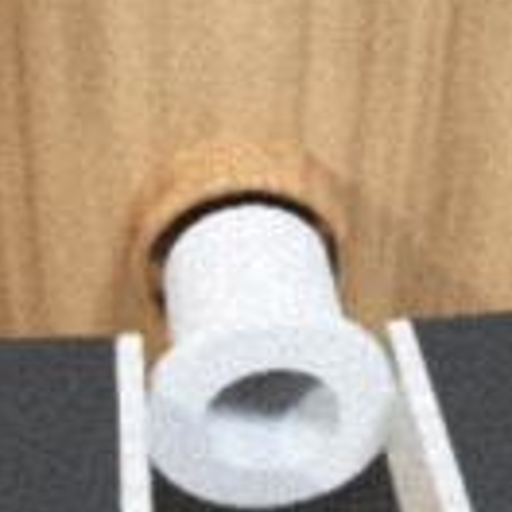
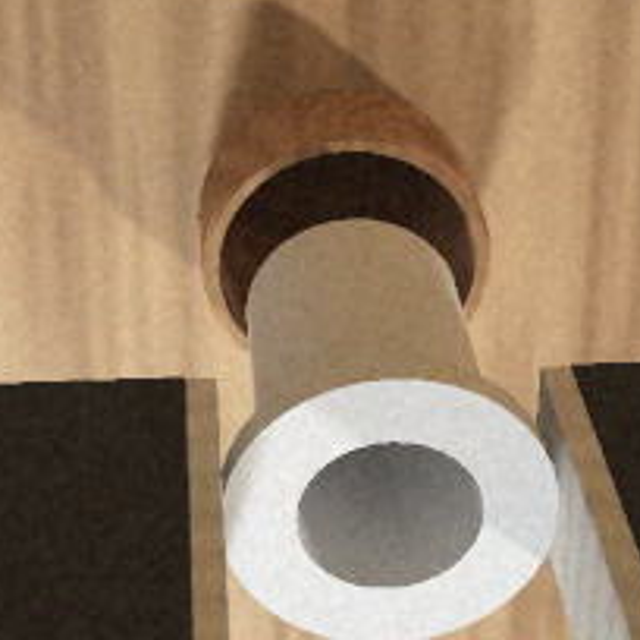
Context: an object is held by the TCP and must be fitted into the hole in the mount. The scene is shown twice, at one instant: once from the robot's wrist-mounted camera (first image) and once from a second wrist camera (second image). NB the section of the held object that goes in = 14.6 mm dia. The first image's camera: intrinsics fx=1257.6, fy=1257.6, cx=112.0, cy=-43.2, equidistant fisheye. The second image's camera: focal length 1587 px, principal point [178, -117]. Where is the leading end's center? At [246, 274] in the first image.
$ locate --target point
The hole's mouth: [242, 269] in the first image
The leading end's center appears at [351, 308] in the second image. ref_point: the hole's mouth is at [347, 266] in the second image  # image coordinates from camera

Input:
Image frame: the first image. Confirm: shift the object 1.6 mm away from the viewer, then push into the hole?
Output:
Not yet. Swing the object's tail end 3.6° away from the viewer, pivoting on its leading end. Then make that move, and push it straight in.
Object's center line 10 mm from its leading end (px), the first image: [258, 346]
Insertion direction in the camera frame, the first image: [-0.01, -0.44, 0.90]
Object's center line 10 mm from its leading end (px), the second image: [369, 408]
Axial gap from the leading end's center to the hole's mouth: 2.7 mm
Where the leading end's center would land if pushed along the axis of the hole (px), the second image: [347, 286]
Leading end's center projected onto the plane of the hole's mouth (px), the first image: [243, 255]
